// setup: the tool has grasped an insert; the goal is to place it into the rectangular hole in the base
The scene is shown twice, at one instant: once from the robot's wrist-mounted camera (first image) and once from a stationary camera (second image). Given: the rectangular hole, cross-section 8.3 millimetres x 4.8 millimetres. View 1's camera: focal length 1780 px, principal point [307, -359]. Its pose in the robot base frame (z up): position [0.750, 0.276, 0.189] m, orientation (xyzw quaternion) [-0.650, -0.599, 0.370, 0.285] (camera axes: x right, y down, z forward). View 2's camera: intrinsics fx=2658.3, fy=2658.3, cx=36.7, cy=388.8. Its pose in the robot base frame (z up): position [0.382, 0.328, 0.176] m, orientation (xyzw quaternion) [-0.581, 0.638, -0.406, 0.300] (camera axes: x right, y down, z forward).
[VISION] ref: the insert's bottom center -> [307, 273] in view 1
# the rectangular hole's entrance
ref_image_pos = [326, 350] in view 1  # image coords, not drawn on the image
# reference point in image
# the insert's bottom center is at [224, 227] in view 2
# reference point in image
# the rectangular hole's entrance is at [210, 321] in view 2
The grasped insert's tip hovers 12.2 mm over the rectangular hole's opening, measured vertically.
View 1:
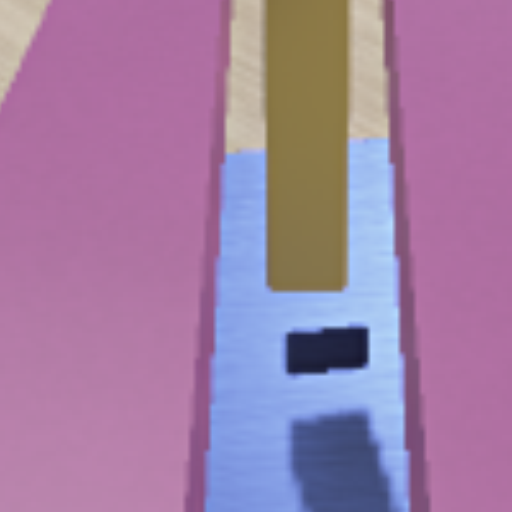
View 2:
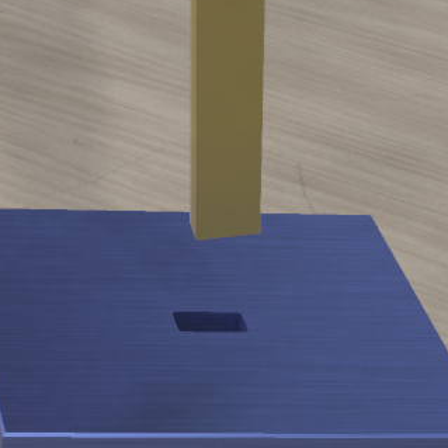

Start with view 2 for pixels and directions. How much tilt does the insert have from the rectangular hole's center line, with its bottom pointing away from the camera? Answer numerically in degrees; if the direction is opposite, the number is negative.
9
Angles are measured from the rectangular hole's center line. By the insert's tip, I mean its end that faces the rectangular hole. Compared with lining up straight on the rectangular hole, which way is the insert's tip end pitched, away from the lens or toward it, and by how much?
Away from the lens, 9°
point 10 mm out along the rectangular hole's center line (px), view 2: [220, 244]
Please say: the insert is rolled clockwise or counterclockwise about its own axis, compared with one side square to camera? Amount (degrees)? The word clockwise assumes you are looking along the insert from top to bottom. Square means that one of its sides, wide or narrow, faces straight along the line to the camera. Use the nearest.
12° counterclockwise
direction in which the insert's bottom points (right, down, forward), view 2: [0.03, 0.80, 0.61]
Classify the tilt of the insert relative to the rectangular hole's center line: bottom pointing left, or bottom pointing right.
right
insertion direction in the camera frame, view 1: [0.14, 0.81, 0.56]
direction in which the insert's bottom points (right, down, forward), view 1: [0.00, 0.88, 0.47]
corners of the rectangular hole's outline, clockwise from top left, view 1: [284, 332], [367, 324], [369, 368], [284, 376]
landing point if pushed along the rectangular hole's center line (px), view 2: [211, 322]
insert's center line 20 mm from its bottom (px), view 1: [307, 112]
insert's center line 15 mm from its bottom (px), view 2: [226, 113]
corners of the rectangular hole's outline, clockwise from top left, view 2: [171, 311], [240, 312], [249, 332], [179, 331]
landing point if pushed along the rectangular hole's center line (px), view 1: [324, 350]
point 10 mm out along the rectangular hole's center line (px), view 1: [312, 288]
